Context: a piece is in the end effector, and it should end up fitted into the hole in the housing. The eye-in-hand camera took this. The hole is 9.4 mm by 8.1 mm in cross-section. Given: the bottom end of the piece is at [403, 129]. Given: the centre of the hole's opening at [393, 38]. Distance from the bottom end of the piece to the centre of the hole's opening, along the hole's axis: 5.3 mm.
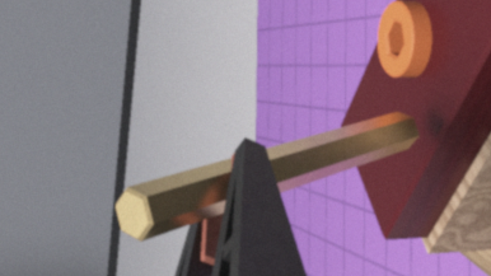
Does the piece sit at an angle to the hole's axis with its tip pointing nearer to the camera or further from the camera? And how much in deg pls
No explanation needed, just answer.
31° further
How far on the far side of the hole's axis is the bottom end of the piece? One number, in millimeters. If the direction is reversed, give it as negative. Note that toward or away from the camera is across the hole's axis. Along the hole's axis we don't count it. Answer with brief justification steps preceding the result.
Tip at [403, 129], hole at [393, 38]
Gap along the axis ≈ 5.3 mm
Pushed straight in, it lands at [424, 129]
Its miss has a component of 30.7 px nearer to the camera
Scale that way ≈ 2.04 px/mm
Offset = 30.7 / 2.04 = 15.0 mm
So: -15.0
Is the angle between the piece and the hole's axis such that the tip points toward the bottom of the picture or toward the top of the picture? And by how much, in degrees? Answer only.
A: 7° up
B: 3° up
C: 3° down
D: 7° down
A
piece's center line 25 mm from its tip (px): [342, 149]
